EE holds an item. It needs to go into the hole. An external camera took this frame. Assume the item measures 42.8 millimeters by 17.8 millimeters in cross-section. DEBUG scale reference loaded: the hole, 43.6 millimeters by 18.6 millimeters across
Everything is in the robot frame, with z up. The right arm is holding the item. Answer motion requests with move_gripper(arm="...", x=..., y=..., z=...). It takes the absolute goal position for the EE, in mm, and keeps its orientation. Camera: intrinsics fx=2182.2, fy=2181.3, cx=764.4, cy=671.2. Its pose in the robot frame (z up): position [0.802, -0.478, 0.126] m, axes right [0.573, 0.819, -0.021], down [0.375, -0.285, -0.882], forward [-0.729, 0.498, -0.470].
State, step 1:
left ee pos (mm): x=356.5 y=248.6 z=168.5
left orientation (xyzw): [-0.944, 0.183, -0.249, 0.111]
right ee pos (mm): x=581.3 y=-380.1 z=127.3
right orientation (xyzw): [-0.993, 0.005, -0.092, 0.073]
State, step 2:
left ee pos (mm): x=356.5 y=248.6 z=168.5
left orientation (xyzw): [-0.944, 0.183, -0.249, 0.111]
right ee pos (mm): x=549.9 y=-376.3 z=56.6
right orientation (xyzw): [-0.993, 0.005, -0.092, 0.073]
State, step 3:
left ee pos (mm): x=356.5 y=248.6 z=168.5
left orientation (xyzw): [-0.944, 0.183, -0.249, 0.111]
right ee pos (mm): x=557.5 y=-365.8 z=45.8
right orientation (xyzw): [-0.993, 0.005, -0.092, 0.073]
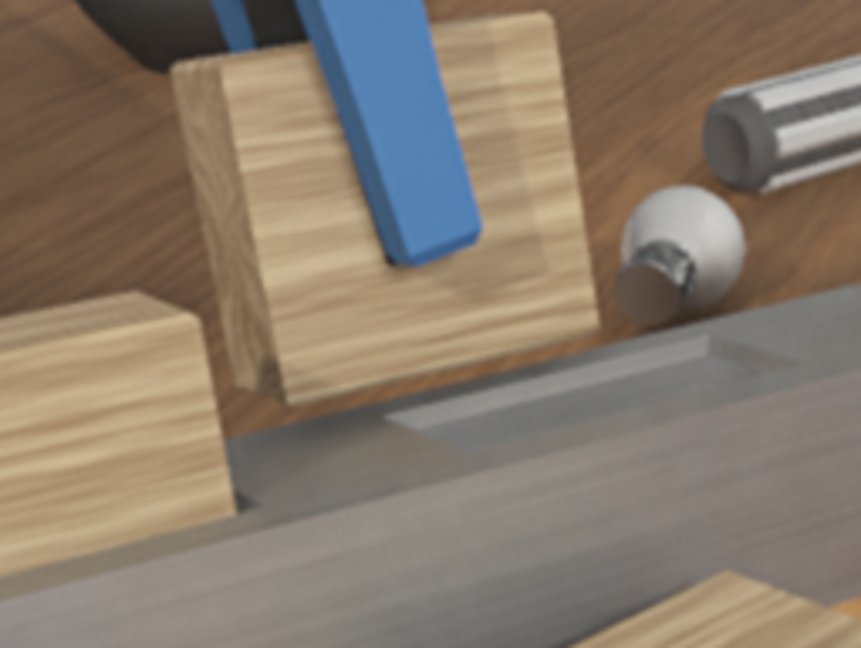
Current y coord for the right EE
-365.8 mm
